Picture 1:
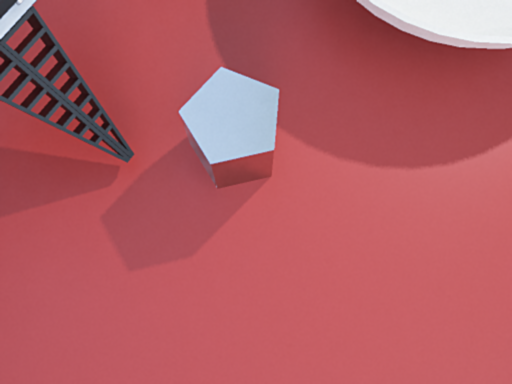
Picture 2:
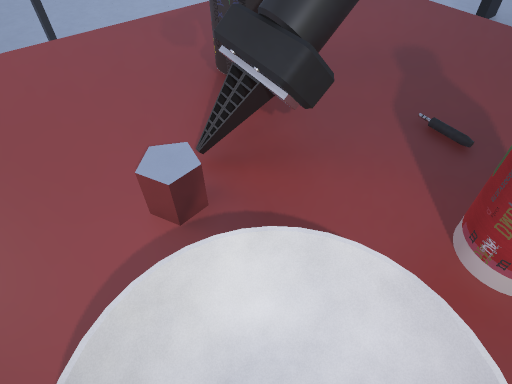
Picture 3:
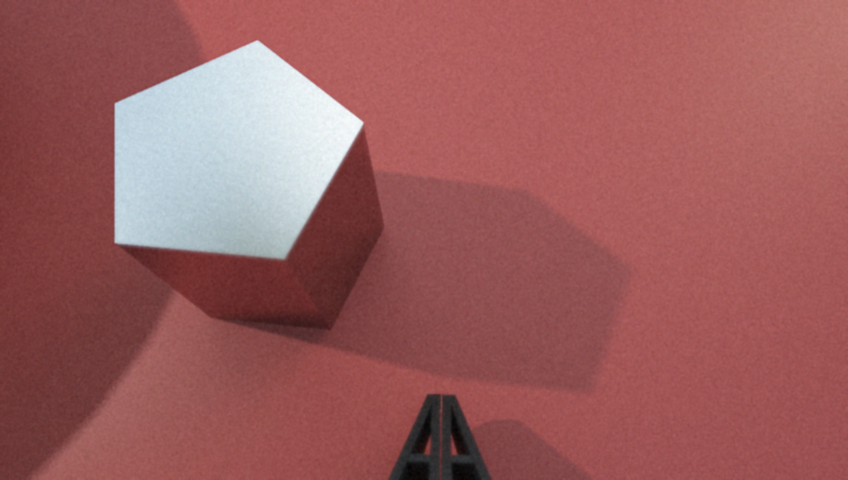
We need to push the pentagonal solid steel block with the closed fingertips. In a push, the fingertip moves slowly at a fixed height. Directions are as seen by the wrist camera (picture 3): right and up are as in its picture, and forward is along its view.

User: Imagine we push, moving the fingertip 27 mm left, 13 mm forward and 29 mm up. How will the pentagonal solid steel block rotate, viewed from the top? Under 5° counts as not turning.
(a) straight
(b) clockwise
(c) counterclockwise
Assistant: a

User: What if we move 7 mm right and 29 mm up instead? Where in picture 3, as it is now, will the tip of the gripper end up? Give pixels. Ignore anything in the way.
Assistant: [475, 252]

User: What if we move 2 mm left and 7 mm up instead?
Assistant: [431, 367]

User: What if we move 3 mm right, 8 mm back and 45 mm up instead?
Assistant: [458, 163]
